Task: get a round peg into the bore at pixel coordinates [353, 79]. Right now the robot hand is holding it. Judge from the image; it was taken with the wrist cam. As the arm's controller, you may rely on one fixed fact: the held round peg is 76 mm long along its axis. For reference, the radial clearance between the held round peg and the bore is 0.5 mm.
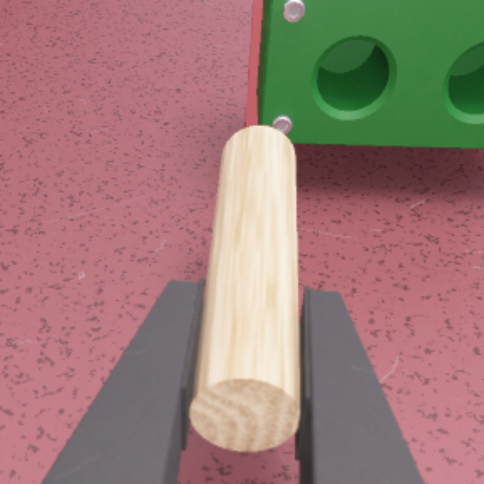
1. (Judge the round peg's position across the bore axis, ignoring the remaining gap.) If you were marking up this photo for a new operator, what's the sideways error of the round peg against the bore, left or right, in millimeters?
Left, 24.0 mm
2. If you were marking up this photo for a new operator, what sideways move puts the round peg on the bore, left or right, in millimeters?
Right, 24.0 mm
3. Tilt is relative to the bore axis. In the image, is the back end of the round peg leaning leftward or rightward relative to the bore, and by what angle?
Leftward, 3°
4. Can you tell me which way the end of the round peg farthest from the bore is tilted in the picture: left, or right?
Left
